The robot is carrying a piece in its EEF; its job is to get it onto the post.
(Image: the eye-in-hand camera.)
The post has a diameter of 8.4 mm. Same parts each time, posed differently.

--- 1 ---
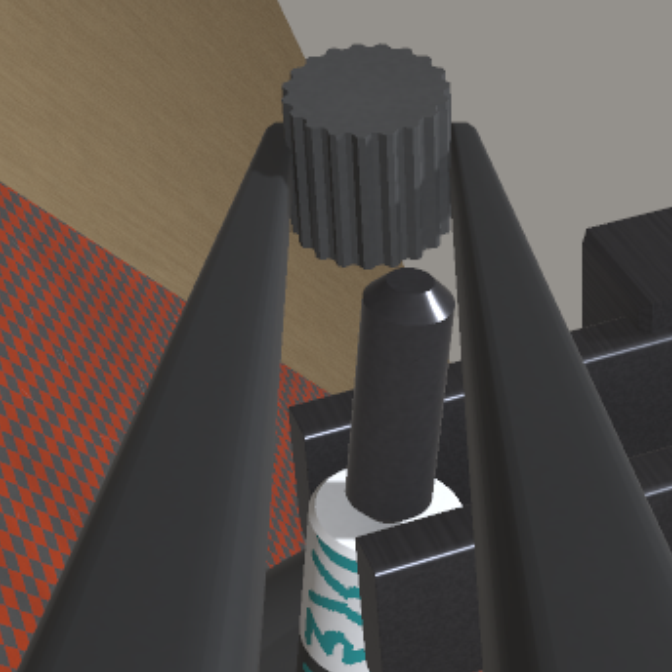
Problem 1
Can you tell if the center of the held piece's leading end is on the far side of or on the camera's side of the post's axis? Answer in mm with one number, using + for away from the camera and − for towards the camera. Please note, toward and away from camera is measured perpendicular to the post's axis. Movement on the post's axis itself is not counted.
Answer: 0.7
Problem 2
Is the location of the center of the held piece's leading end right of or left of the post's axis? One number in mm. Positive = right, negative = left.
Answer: -3.9
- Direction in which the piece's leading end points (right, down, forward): [0.04, 0.81, 0.59]

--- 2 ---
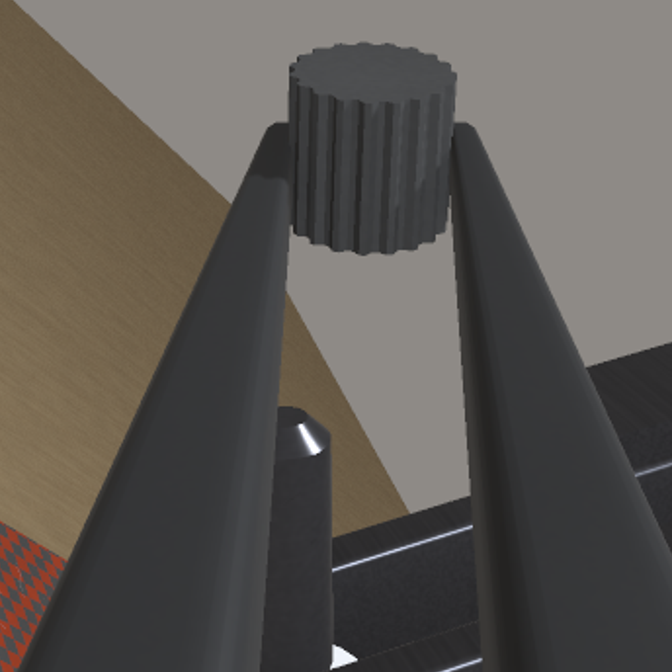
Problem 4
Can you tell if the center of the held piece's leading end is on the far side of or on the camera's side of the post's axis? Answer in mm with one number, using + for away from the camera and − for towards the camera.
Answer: 6.4
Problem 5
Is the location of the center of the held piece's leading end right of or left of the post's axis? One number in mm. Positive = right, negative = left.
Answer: 7.4
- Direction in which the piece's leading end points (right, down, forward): [-0.04, 0.91, 0.41]

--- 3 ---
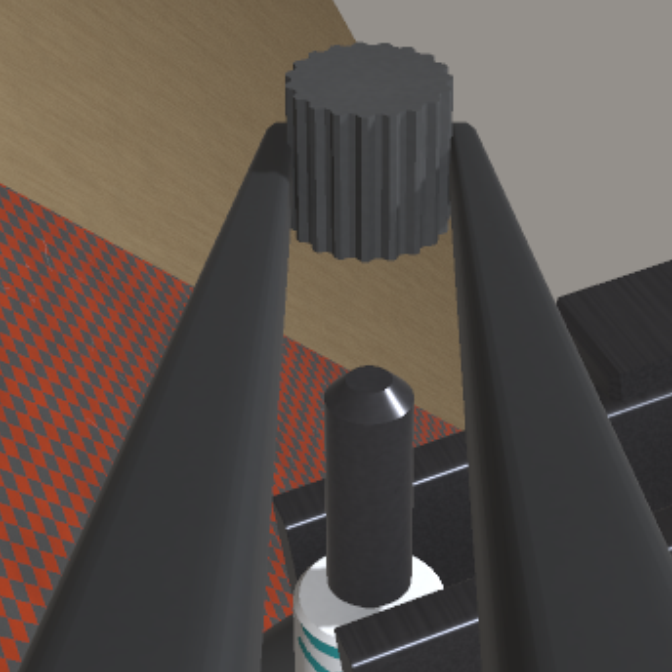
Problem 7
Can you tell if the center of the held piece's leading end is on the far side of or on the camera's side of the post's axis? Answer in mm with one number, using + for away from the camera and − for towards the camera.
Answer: 0.0
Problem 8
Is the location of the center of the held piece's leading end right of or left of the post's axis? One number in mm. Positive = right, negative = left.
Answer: 0.0
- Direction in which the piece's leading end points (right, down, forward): [0.00, 0.87, 0.49]

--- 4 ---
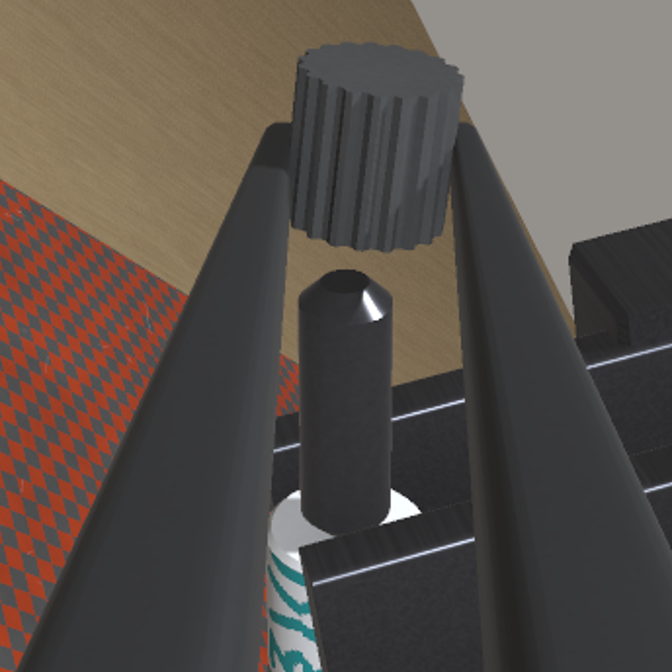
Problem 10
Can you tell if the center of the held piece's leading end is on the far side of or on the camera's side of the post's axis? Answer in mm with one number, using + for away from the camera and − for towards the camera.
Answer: 1.8
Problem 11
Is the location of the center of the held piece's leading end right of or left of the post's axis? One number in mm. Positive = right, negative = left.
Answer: 1.6
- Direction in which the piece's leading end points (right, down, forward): [-0.11, 0.92, 0.37]

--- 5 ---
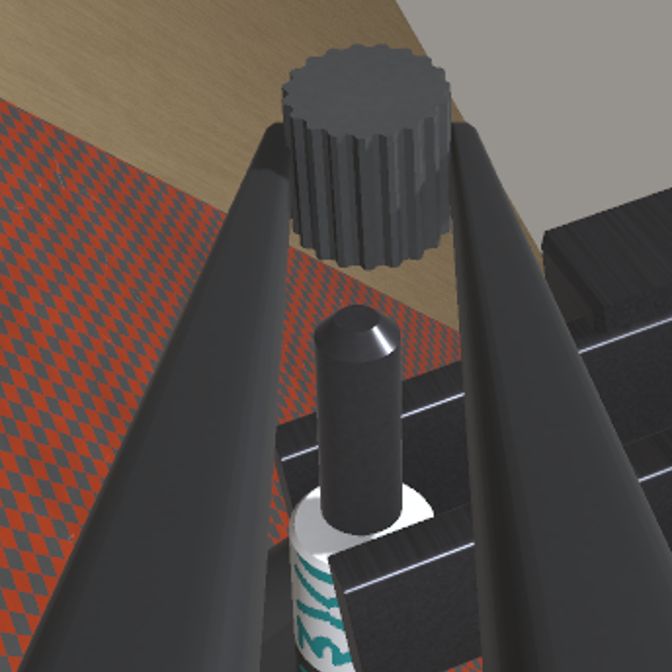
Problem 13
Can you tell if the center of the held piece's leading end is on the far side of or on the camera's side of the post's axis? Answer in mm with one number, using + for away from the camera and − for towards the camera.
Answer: -5.9
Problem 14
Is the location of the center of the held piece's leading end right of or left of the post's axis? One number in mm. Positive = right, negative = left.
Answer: 1.6
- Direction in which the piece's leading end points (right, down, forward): [0.04, 0.80, 0.59]
